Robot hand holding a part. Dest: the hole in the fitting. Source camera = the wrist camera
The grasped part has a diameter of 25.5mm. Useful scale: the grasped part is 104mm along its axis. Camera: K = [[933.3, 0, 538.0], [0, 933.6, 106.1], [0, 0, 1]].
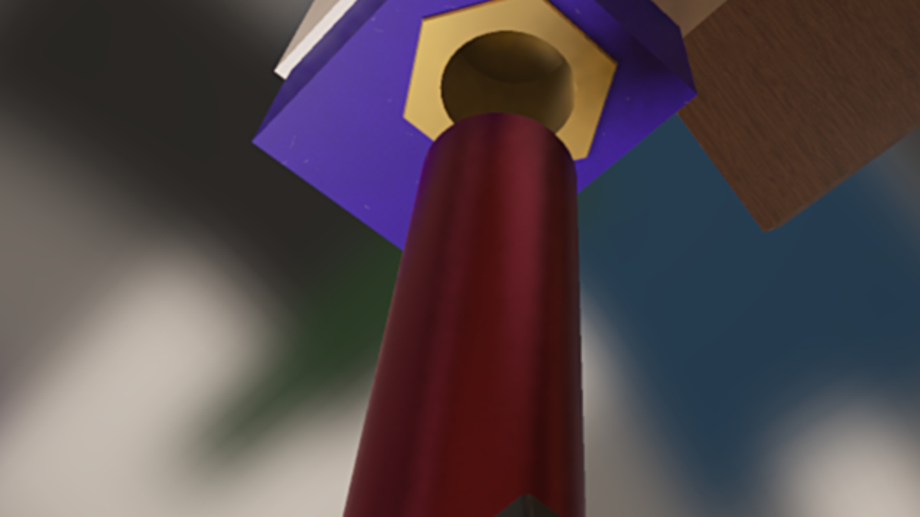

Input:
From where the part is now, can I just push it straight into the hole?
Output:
Yes. It's lined up and straight, so push it straight in.
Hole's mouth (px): (508, 92)
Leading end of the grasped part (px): (499, 179)
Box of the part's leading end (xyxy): [422, 113, 576, 240]
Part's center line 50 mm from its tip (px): (475, 420)
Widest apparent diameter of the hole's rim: 136 px
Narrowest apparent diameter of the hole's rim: 118 px
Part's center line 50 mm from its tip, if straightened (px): (475, 420)
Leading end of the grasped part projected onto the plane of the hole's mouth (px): (508, 92)
